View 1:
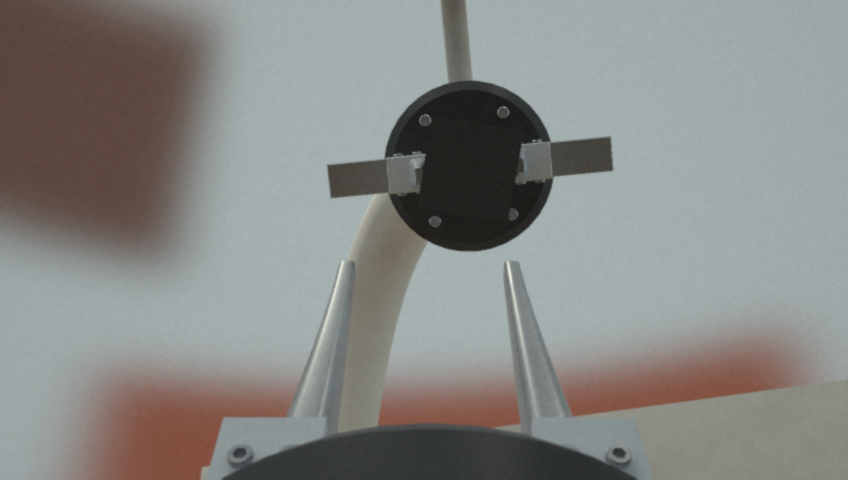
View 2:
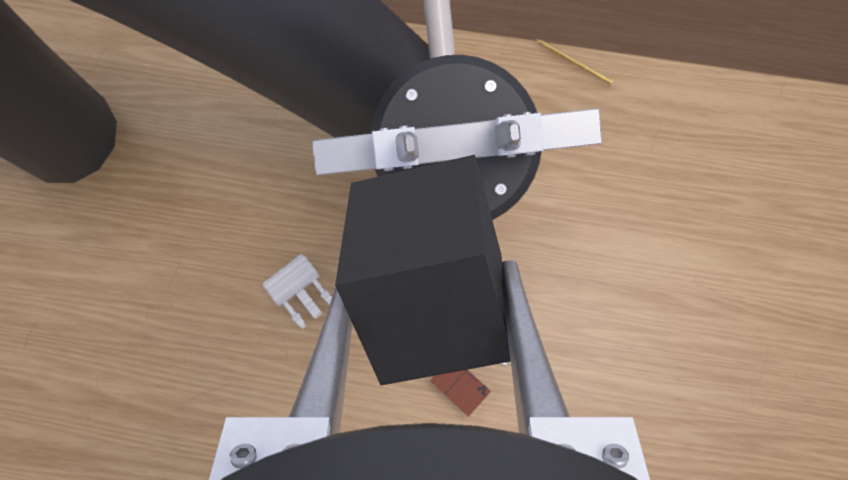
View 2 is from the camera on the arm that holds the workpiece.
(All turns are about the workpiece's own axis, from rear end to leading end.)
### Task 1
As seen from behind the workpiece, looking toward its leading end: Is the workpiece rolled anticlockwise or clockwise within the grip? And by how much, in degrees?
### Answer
15° anticlockwise
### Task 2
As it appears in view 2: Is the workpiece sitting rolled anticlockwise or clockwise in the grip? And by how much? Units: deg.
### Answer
15° anticlockwise
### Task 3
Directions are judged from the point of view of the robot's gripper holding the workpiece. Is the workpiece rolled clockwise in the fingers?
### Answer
no
